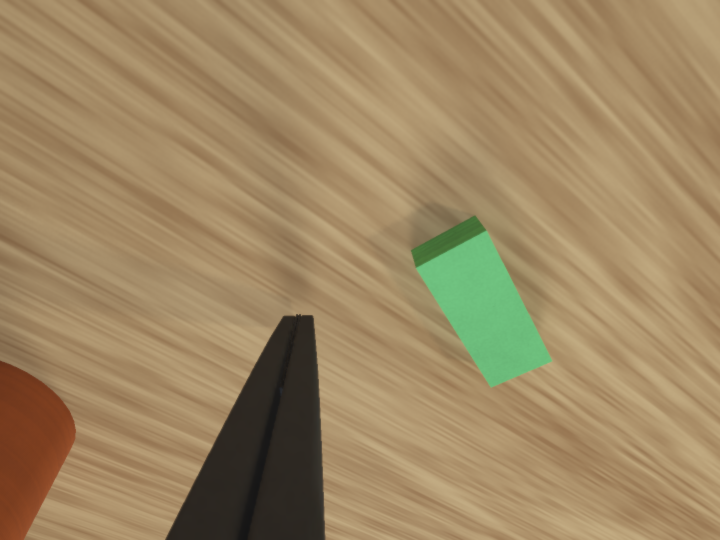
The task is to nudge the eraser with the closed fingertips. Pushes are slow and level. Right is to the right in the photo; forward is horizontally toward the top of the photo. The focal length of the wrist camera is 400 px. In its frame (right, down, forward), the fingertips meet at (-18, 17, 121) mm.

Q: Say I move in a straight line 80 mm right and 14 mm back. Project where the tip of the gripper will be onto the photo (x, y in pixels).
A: (553, 360)

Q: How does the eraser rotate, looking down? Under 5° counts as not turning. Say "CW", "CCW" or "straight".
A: CCW
